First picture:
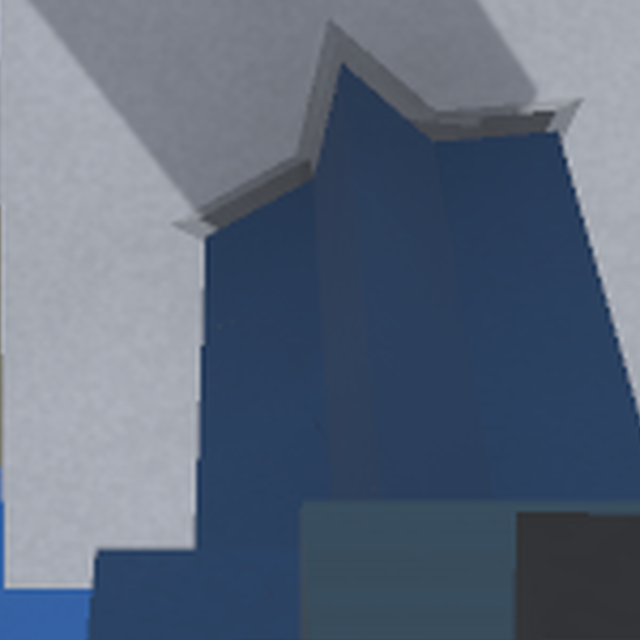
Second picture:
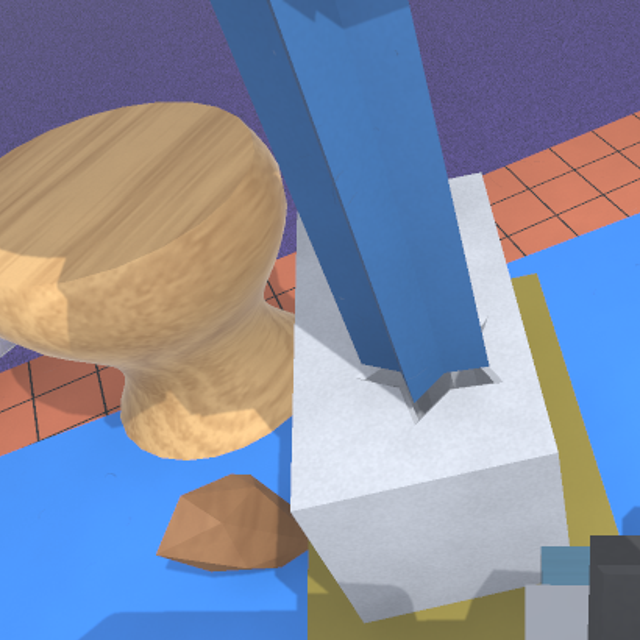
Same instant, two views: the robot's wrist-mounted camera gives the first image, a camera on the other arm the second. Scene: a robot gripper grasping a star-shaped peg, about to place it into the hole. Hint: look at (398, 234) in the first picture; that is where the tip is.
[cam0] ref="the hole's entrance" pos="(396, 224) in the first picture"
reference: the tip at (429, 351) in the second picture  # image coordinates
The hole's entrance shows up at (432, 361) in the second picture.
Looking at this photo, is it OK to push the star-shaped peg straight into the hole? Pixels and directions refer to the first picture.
Yes. It's lined up and straight, so guide it straight in.
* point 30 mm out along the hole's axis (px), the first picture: (422, 405)
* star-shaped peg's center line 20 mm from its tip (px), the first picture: (413, 351)
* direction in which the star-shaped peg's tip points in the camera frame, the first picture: [0.01, -0.23, 0.97]
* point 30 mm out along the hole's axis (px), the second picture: (395, 237)
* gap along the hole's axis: 0.2 cm
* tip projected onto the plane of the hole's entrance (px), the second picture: (432, 360)
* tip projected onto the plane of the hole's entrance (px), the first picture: (396, 221)
